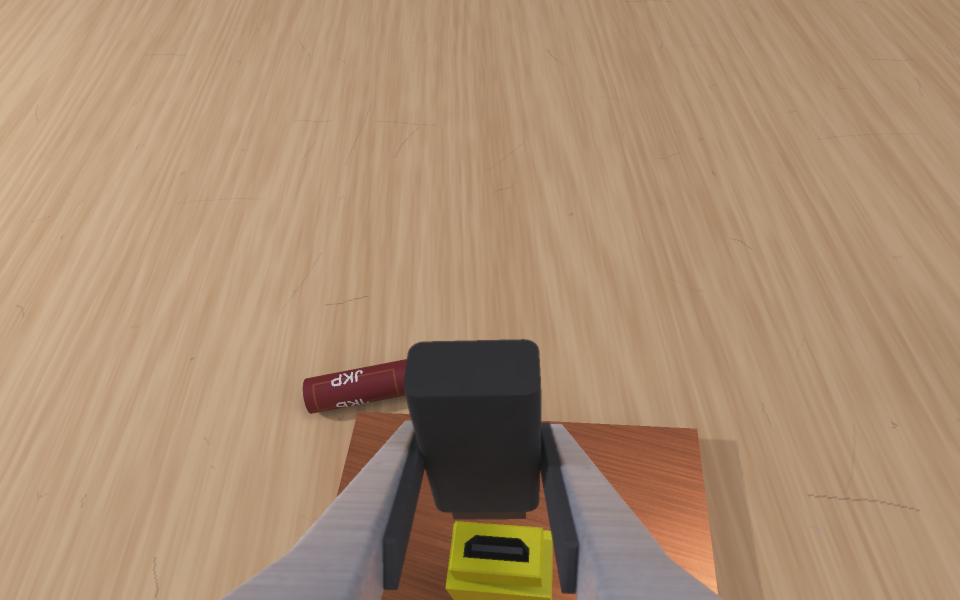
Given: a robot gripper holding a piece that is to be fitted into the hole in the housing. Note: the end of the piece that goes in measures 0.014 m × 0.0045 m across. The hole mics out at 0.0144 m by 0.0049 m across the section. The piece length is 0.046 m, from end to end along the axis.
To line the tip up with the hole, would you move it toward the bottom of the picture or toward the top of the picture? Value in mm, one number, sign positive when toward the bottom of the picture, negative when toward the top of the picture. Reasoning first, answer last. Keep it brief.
Tip at [489, 508], hole at [496, 548]
Gap along the axis ≈ 19.5 mm
Pushed straight in, it lands at [497, 535]
Its miss has a component of 12.5 px toward the top of the picture
Scale that way ≈ 4.77 px/mm
Offset = 12.5 / 4.77 = 2.6 mm
Answer: +2.6
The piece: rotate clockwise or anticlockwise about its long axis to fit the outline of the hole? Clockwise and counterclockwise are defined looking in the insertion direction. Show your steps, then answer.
Across its tip, its midline runs from [454, 508] to [525, 508]
Matched to the hole, that would run from [454, 505] to [525, 511]
So it's rolled about 5° anticlockwise
Answer: clockwise
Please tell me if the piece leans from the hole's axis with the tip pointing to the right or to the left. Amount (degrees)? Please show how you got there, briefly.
Tip at [489, 508]
30 mm back along its center line: [480, 428]
If it were straight, that would be at [473, 448]
The difference has a component of 6.6 px to the right
At about 6.37 px/mm, that's 6.6 / 6.37 = 1.0 mm
Its tail end leans asin(1.0 / 30) = 2° that way, so its tip points to the left
Answer: 2° left
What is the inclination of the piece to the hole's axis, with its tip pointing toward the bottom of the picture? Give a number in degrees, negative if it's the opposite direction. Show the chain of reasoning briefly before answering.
Tip at [489, 508]
30 mm back along its center line: [480, 428]
If it were straight, that would be at [473, 448]
The difference has a component of 20.0 px toward the top of the picture
At about 6.05 px/mm, that's 20.0 / 6.05 = 3.3 mm
Its tail end leans asin(3.3 / 30) = 6° that way, so its tip points toward the bottom of the picture
Answer: +6
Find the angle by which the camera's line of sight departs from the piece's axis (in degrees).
24
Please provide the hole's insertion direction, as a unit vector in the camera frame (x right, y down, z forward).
[0.09, 0.60, 0.80]
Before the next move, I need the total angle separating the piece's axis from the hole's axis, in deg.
7
